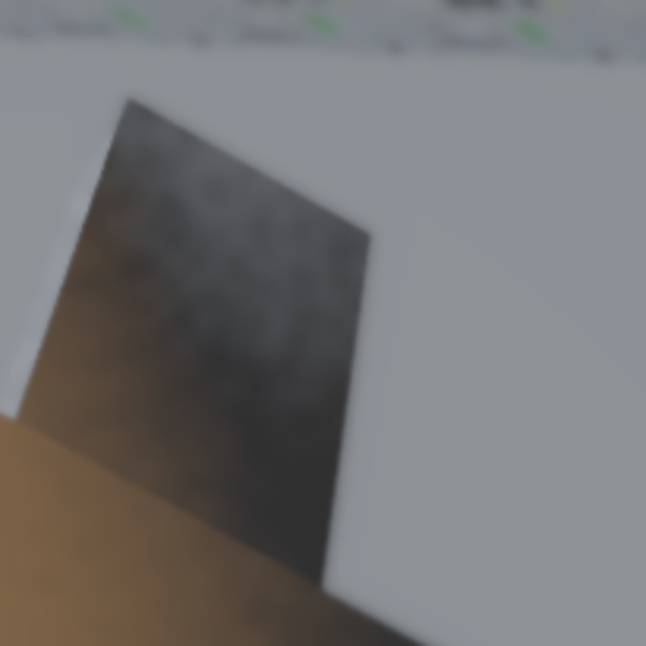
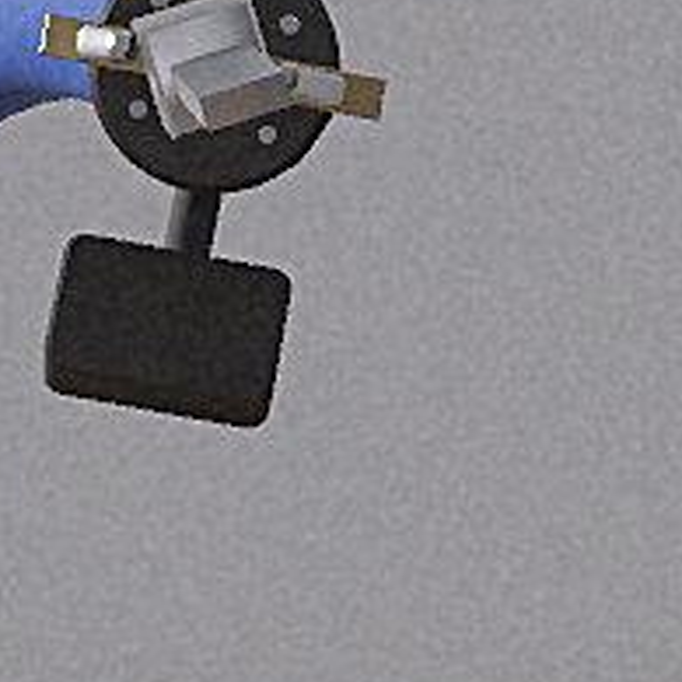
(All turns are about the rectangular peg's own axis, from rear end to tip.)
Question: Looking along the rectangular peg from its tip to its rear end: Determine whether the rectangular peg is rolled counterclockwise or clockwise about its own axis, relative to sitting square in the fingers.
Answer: Counterclockwise

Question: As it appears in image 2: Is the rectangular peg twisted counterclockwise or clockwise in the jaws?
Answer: Counterclockwise

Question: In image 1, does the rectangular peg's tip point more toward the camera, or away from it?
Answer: Away
